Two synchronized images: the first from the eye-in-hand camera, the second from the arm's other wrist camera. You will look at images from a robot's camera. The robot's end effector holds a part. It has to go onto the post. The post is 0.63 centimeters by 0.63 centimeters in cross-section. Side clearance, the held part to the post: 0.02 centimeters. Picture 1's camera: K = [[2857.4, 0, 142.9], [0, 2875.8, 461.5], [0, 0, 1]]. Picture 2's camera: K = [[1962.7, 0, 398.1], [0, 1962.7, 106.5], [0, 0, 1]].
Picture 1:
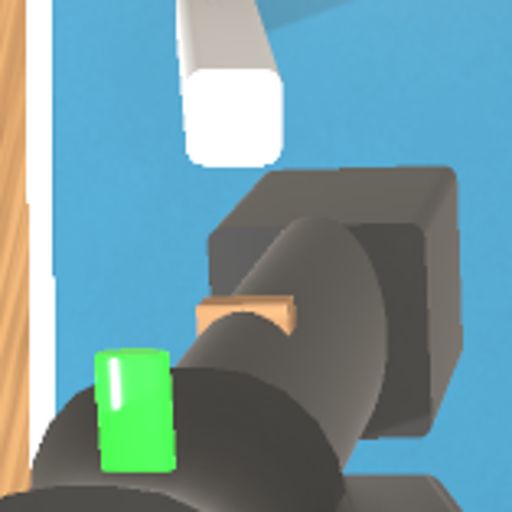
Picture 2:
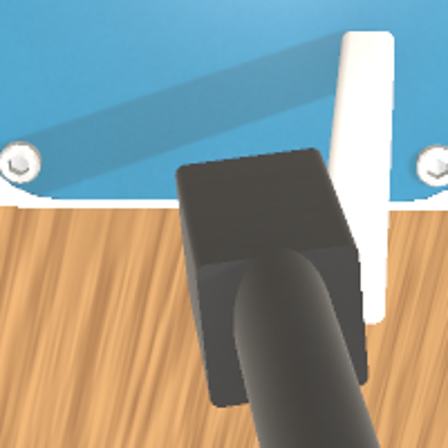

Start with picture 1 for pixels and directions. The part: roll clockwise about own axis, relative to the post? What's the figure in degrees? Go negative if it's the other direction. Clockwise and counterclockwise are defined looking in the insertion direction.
-4
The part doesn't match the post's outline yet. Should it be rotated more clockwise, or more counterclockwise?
It should be rotated more clockwise.
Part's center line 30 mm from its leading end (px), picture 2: (303, 394)
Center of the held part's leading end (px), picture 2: (254, 221)
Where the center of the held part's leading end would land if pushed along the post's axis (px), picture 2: (256, 209)
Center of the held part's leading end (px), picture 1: (362, 264)
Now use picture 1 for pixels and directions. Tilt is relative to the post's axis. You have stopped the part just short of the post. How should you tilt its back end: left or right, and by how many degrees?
Right, 11°
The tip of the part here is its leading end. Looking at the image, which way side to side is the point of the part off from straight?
Right
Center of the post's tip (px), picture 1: (234, 120)
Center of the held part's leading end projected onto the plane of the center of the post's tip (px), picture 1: (359, 257)
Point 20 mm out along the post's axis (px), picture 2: (341, 417)
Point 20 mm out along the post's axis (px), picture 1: (245, 173)
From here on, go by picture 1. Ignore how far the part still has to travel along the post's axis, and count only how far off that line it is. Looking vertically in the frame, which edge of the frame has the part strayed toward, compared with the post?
The bottom edge
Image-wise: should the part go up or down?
Up
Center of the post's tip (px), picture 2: (350, 300)
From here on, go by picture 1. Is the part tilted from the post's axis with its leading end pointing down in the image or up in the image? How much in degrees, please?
0°
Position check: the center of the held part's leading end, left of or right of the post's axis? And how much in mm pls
Right, 8.3 mm
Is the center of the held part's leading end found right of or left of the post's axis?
Right
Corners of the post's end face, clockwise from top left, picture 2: (329, 281), (370, 282), (370, 318), (329, 318)
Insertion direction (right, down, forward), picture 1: [0.00, -0.27, 0.96]
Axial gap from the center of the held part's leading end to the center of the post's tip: 2.4 mm
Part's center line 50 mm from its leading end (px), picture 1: (231, 475)
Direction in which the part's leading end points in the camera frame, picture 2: [-0.19, -0.37, 0.91]
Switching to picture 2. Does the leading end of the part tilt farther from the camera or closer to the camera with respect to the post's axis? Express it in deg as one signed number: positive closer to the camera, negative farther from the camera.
-2
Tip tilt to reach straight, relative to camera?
2° toward the camera.
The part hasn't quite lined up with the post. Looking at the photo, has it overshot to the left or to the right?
It has overshot to the left.
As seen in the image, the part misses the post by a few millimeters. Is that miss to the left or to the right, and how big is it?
To the left, 9.4 mm
